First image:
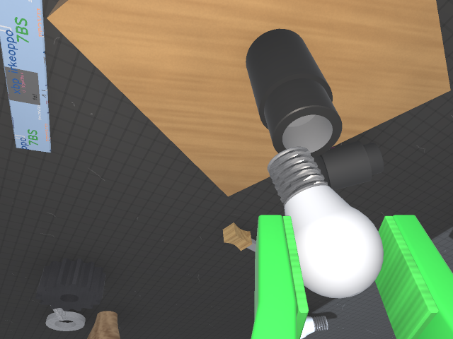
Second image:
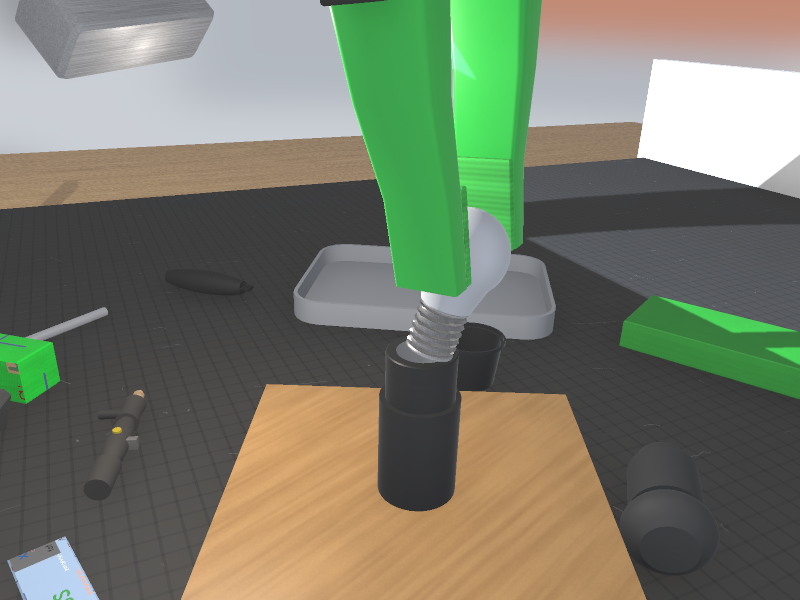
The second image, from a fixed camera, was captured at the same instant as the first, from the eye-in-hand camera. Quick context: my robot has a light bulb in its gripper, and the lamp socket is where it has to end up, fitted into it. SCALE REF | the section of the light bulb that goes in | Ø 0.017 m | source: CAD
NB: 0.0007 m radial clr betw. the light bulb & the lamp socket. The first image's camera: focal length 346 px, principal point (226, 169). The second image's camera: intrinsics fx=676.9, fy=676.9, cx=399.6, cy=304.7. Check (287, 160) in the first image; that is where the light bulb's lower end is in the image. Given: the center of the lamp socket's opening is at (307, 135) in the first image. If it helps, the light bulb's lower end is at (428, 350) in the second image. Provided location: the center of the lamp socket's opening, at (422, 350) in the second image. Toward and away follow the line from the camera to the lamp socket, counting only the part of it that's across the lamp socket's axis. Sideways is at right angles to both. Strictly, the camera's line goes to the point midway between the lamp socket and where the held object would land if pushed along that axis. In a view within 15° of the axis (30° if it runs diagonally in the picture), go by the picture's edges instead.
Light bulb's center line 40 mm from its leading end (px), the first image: (340, 263)
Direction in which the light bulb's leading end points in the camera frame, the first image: [-0.31, -0.80, 0.52]
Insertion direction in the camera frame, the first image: [-0.09, -0.70, 0.70]
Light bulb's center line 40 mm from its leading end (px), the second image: (470, 238)
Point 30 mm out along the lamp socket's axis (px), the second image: (426, 270)
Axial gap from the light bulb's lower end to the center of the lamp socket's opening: 5.2 mm
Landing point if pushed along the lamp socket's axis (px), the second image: (428, 364)
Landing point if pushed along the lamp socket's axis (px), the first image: (284, 150)

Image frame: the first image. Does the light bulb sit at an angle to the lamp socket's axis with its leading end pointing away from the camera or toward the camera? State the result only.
Toward

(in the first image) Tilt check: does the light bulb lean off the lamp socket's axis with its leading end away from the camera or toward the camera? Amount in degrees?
Toward, 16 deg

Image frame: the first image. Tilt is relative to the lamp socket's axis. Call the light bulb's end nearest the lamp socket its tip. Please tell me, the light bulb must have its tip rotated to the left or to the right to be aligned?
To the right.

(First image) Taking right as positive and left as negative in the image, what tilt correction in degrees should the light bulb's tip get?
7°

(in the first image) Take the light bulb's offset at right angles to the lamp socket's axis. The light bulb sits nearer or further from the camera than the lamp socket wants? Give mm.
Further, 3.4 mm.

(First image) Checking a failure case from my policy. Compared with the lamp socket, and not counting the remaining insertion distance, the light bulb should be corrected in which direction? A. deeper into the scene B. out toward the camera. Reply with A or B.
B

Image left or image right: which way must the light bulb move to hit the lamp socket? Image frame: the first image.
Image right

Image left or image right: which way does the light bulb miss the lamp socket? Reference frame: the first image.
Image left
